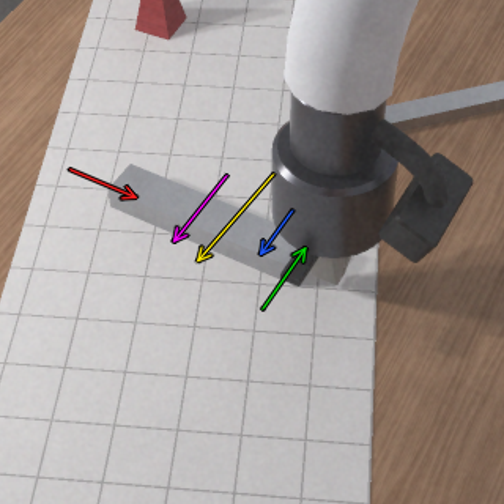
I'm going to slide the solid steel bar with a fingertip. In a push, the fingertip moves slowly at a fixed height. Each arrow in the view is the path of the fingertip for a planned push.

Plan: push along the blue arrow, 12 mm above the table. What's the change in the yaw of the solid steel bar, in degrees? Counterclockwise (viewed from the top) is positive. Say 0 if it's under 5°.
-21
